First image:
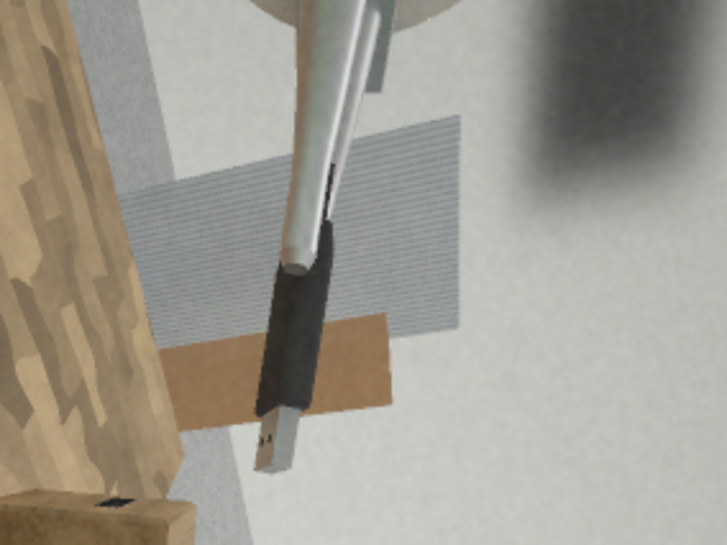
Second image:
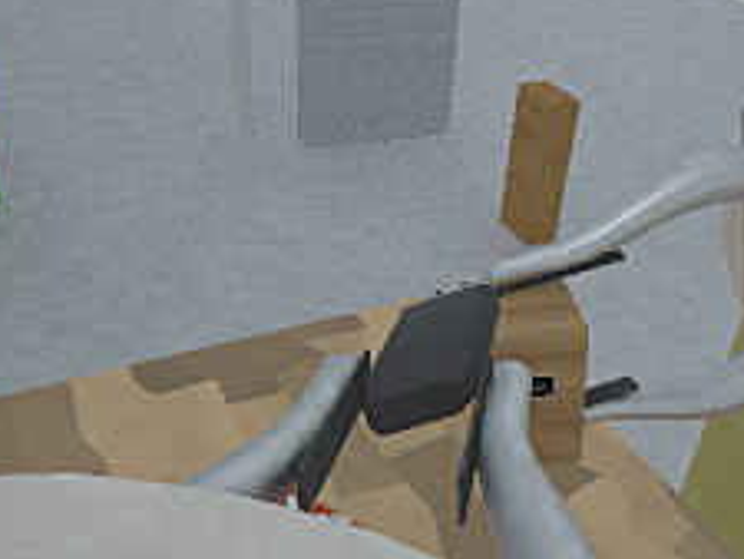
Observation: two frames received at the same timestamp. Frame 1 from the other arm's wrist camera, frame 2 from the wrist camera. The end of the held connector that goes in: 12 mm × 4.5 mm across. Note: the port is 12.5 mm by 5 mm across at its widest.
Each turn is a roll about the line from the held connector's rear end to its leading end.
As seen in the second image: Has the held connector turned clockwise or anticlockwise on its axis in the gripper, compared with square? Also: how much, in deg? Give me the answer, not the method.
anticlockwise, 21 degrees

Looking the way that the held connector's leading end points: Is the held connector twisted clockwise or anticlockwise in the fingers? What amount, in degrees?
anticlockwise, 21 degrees

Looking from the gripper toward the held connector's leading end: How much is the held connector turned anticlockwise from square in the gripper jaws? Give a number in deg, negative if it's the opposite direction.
21

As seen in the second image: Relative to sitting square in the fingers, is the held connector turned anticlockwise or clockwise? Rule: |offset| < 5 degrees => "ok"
anticlockwise
